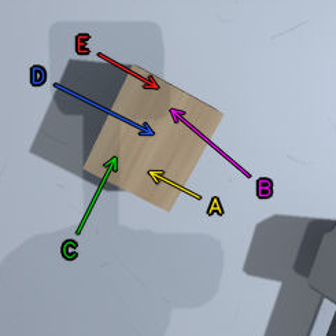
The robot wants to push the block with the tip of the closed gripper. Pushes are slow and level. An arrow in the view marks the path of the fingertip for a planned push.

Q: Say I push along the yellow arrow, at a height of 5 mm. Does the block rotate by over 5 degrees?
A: Yes.
